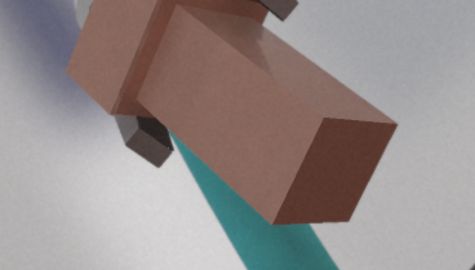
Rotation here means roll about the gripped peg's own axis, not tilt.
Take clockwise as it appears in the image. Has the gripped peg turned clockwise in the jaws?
No

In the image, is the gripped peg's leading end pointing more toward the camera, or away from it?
Toward
